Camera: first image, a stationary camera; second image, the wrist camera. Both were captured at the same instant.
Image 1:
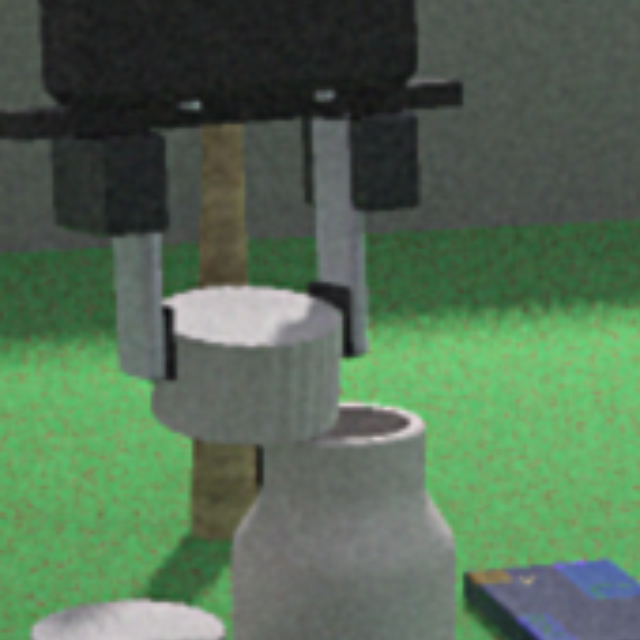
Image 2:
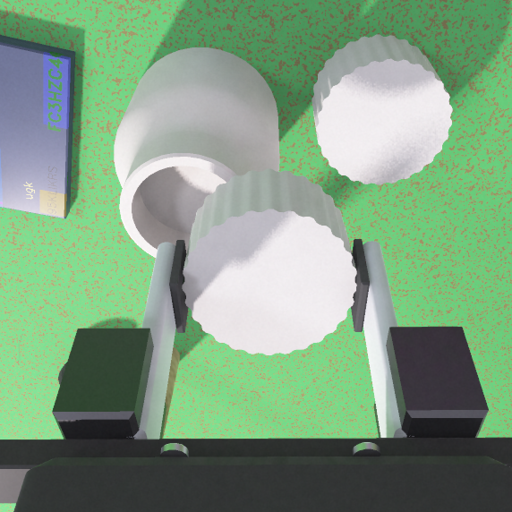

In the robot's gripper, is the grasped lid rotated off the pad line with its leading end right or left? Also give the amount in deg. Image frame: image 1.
Right, 1°

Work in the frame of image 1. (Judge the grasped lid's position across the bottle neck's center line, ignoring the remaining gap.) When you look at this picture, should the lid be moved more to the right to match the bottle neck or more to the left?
right

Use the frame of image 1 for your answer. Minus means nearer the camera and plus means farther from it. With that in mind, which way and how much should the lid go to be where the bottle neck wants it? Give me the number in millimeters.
+5.1 mm

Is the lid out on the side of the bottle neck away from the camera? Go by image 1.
No

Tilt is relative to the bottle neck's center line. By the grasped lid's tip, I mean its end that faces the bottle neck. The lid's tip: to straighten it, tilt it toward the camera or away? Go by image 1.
Toward, by 6°.

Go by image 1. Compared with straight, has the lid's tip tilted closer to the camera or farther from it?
Farther from the camera.

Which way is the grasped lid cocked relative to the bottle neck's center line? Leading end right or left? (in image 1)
Left

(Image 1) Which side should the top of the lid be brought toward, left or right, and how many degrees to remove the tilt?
Left, 2°
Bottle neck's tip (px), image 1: [344, 422]
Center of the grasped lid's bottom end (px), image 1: [245, 412]
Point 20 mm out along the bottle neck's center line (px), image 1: [344, 338]
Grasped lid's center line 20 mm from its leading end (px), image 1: [248, 330]
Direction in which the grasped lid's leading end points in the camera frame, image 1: [-0.05, 0.96, 0.28]
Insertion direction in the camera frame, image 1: [-0.01, 0.98, 0.19]
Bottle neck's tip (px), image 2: [187, 215]
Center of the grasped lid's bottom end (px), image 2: [268, 240]
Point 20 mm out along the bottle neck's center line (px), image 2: [178, 258]
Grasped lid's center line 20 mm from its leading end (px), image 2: [269, 279]
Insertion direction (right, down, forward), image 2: [0.00, -0.61, 0.79]
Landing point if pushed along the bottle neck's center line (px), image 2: [268, 233]
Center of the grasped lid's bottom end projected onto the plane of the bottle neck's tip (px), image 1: [245, 427]
